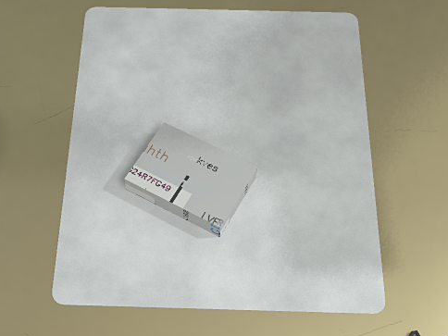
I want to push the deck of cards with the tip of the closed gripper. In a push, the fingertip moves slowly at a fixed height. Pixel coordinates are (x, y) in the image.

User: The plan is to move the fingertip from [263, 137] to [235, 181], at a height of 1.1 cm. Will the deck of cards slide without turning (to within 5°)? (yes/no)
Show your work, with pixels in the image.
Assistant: In the image, it goes mostly down.
The center of mass is at [191, 178].
The push's line passes right of the center of mass.
Pushing down, right of the center of mass, turns it clockwise.
Answer: no
